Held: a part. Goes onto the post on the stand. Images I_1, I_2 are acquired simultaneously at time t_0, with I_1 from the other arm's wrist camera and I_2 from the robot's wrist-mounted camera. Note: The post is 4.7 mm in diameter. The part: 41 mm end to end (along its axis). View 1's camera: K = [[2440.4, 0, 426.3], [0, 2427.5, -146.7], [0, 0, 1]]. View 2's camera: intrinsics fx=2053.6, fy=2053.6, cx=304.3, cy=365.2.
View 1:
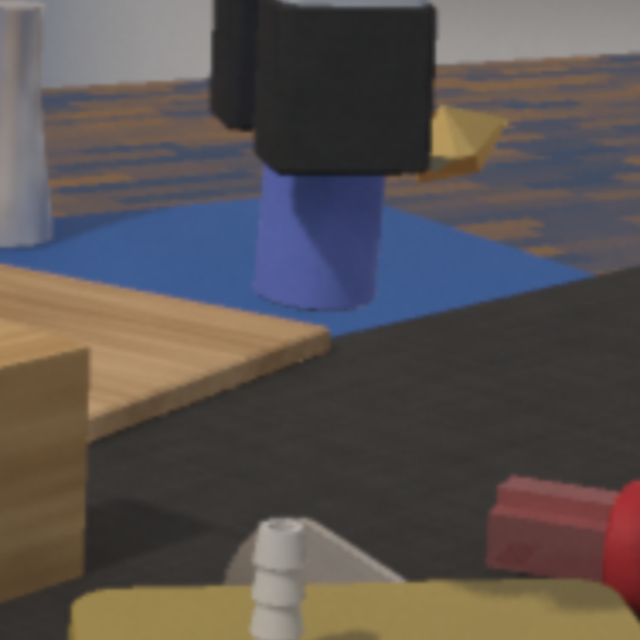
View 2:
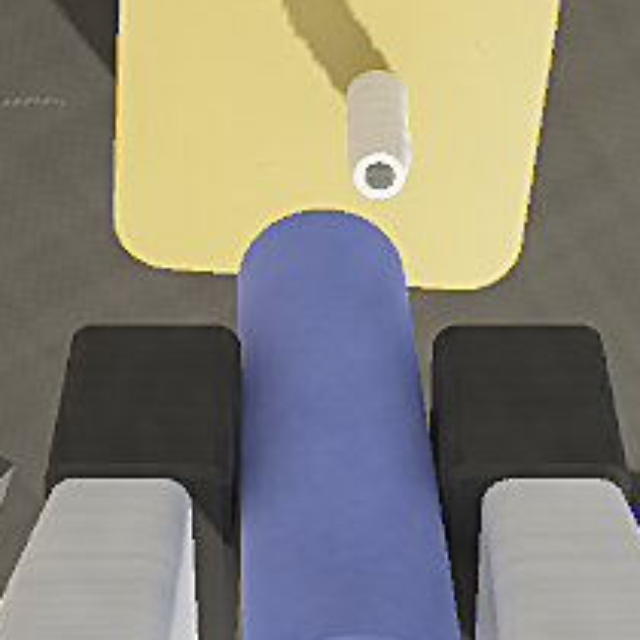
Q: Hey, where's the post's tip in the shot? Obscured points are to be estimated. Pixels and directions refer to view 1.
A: [281, 526]
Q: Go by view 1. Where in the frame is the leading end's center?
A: [314, 294]
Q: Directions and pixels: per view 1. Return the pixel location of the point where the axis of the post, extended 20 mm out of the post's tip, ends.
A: [291, 298]
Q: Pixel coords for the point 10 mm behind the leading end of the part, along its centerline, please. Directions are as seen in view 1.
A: [323, 183]
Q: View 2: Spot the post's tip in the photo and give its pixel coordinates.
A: [379, 176]
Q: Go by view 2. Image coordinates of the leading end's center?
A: [320, 280]
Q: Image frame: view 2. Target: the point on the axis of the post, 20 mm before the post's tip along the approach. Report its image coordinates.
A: [384, 327]
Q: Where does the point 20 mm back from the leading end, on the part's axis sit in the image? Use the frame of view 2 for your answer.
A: [335, 460]
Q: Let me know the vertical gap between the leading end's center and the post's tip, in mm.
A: 19.2
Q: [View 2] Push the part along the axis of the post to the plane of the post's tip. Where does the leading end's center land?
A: [322, 139]
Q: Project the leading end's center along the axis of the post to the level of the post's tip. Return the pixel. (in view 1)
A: [305, 509]
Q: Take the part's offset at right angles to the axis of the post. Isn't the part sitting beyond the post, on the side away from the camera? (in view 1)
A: Yes
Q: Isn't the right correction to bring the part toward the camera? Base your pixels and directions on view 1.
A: Yes
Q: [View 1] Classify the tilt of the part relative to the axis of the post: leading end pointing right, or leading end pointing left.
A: left
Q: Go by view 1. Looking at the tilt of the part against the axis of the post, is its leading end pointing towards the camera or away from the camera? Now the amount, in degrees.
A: 2 degrees away
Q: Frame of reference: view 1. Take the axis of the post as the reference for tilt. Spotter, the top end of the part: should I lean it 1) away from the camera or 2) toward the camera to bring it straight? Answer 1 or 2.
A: 1
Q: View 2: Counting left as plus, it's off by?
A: 4.0 mm
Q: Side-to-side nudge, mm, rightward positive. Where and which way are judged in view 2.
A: 4.0 mm
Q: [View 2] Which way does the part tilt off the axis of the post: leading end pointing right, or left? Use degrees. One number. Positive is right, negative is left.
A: -3
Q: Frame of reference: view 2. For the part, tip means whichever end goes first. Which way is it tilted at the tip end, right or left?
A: left
